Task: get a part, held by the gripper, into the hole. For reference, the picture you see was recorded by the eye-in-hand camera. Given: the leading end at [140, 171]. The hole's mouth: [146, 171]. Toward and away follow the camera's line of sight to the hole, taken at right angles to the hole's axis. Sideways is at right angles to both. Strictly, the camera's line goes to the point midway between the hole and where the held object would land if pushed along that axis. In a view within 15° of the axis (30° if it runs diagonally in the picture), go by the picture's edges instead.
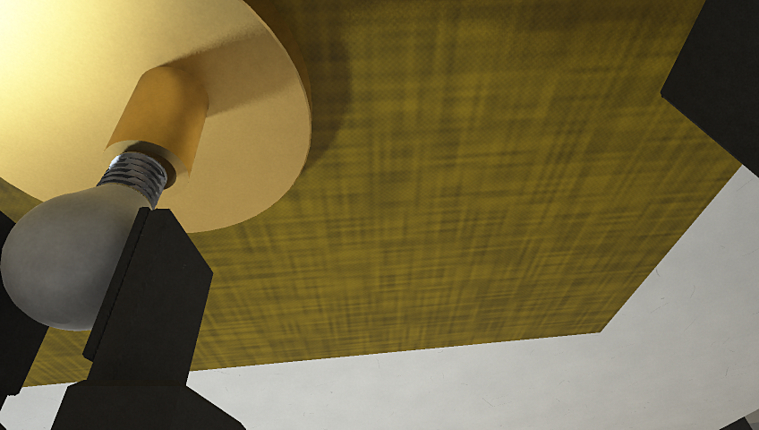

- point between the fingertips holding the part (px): [103, 241]
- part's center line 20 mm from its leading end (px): [106, 233]
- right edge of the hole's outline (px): [175, 181]
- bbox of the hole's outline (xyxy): [114, 149, 176, 191]
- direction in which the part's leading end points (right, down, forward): [-0.07, -0.68, 0.73]
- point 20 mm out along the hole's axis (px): [121, 237]
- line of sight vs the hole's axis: 46.6 deg
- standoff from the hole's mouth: 2.0 mm
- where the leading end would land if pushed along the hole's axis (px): [143, 166]
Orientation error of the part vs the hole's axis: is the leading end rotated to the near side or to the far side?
far side
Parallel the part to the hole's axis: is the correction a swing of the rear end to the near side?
no
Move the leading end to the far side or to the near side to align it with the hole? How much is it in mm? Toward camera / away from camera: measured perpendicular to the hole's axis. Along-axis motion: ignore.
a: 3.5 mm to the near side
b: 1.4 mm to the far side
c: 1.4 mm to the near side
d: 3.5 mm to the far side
b
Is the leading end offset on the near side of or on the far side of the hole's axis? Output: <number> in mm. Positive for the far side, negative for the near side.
-1.4
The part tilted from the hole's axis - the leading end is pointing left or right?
right
